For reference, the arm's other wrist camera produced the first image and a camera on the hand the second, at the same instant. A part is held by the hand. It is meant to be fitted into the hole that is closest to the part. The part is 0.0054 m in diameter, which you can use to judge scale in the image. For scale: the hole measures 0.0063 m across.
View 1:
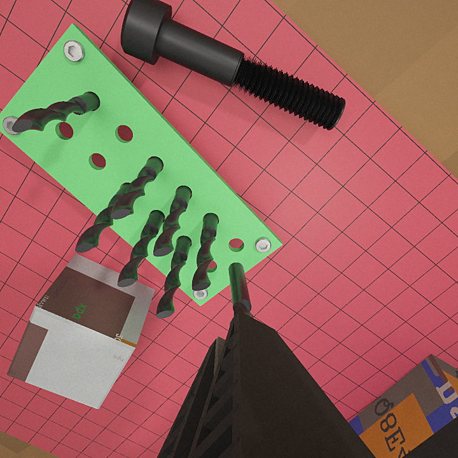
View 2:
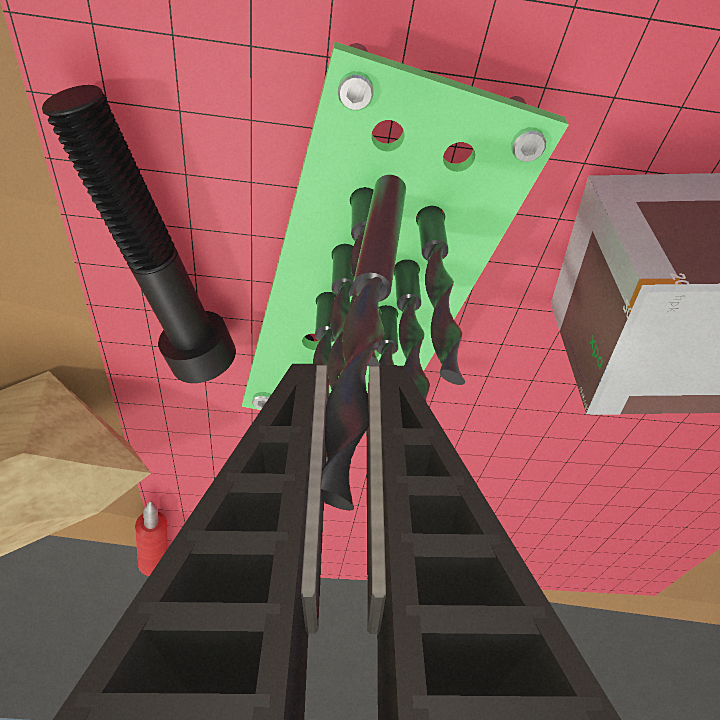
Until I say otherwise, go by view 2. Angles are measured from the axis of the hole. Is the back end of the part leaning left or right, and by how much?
Left, 8°

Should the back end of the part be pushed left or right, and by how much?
Right, 8°

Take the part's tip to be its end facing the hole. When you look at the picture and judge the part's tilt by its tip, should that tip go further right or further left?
The tip should go further left.
